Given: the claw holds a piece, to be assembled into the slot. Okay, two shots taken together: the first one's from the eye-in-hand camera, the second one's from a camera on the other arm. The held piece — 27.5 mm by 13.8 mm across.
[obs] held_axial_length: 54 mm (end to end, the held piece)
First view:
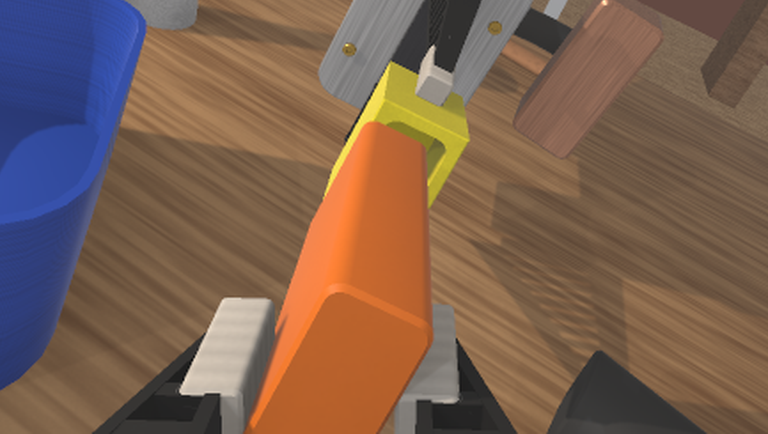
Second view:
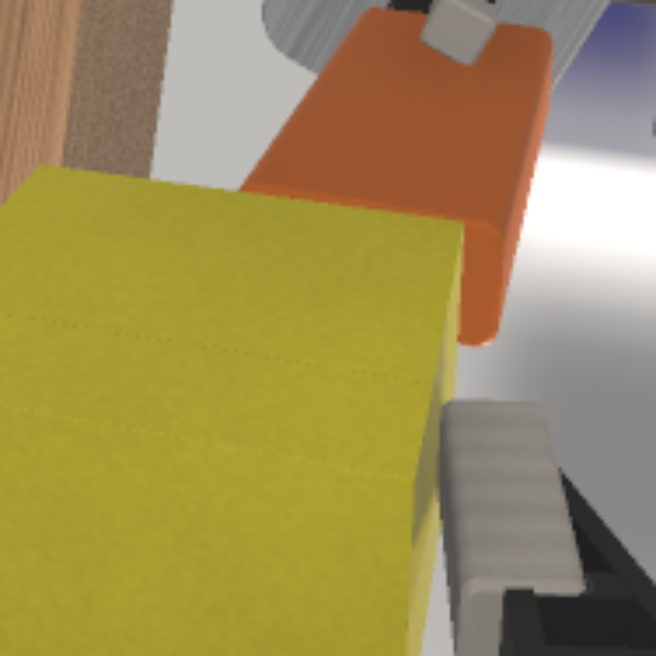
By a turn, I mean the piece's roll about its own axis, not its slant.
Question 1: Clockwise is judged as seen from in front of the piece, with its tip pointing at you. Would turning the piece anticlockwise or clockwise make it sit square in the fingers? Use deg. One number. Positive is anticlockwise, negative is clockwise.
-26

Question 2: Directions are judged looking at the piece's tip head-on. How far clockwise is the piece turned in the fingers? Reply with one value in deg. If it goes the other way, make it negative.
-26
